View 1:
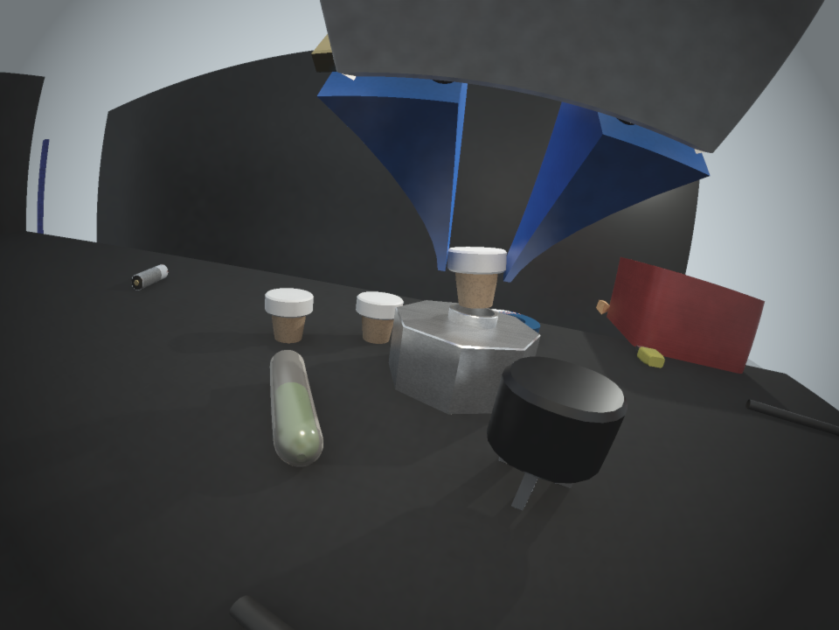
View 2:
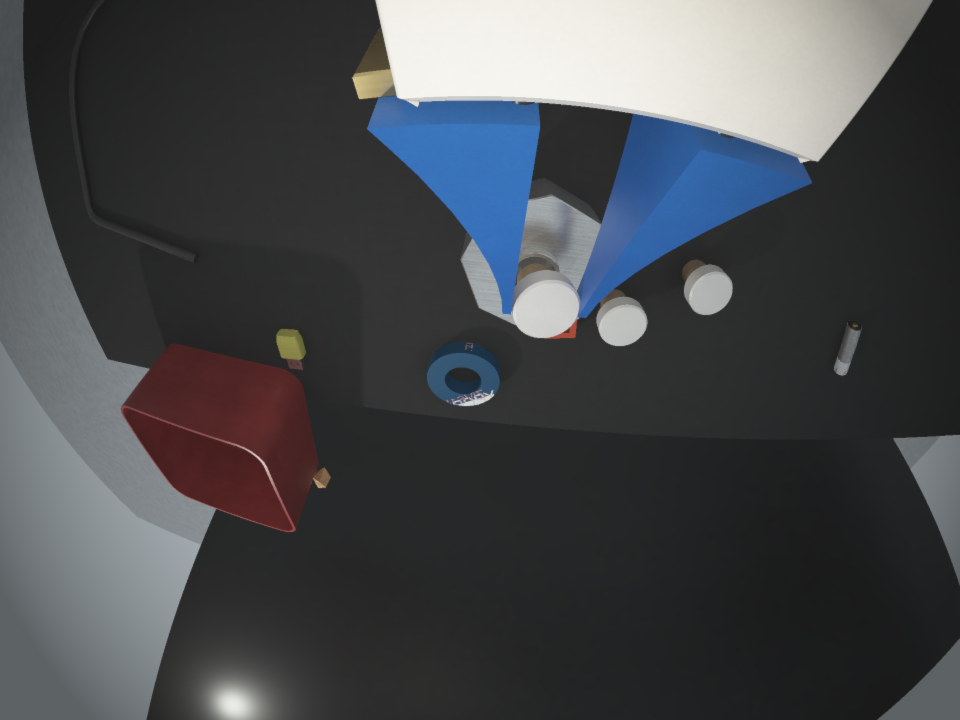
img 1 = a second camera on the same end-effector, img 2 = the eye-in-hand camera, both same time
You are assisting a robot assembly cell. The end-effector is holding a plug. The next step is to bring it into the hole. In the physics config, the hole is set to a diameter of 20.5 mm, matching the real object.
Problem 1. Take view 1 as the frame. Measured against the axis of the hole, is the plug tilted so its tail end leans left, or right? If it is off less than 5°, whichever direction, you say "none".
Left
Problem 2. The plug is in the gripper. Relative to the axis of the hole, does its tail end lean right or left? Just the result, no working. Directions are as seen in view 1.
Left
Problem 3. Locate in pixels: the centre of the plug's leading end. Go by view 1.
(475, 304)
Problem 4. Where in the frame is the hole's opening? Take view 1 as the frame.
(474, 309)
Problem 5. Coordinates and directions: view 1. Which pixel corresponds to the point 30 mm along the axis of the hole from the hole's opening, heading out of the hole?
(484, 249)
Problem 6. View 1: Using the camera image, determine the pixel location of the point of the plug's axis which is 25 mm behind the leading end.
(477, 253)
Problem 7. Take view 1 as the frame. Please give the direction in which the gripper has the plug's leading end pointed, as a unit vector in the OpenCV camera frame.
[0.00, 0.97, 0.26]
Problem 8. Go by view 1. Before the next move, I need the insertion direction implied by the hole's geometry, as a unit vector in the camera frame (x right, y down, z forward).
[-0.14, 0.95, 0.27]
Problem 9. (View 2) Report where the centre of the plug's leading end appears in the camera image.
(534, 279)
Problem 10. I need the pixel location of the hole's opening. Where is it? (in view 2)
(534, 276)
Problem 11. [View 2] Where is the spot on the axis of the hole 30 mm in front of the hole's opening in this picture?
(539, 312)
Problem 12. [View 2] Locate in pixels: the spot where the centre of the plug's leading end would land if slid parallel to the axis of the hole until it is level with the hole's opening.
(533, 276)
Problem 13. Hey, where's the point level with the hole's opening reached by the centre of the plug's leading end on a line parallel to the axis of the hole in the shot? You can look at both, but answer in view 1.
(474, 309)
